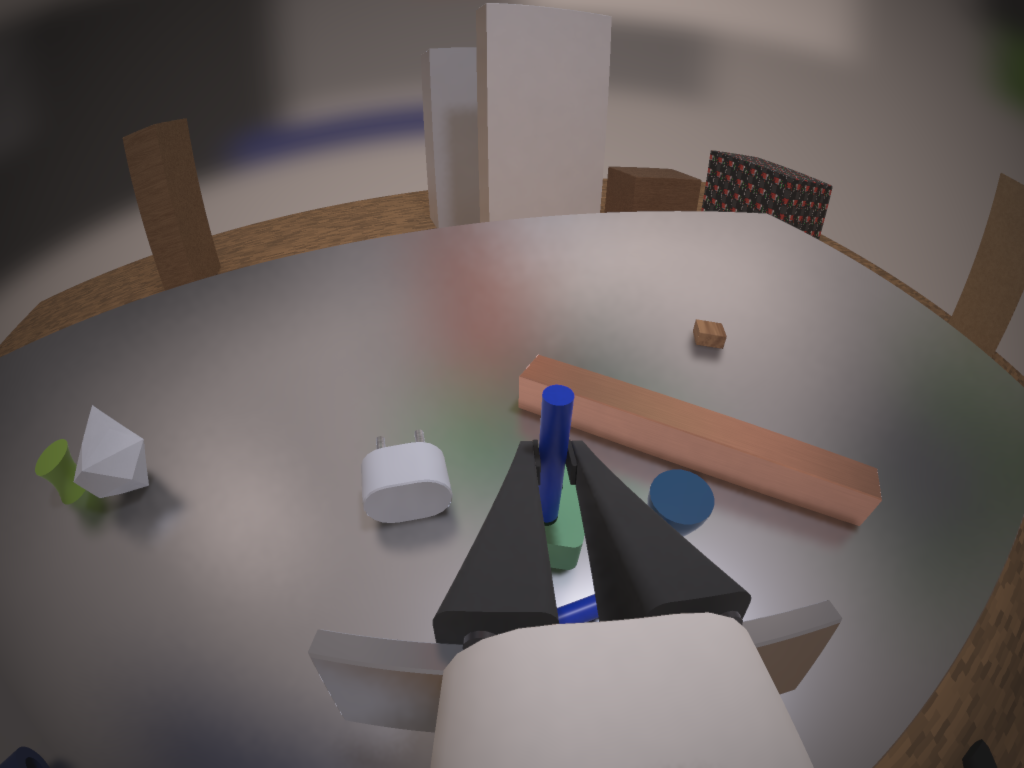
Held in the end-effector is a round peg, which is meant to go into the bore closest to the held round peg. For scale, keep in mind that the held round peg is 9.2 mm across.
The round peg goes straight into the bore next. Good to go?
Yes. It's lined up and straight, so slide it straight in.
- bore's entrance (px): (545, 515)
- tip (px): (546, 512)
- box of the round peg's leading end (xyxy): [534, 502, 558, 522]
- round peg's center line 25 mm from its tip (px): (550, 471)
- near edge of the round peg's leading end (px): (545, 522)
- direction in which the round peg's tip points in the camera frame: [0.00, 0.78, 0.63]
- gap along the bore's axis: 2 mm
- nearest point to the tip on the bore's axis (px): (546, 512)
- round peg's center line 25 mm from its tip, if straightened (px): (550, 471)
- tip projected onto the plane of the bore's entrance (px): (545, 515)
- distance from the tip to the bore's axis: 0 mm
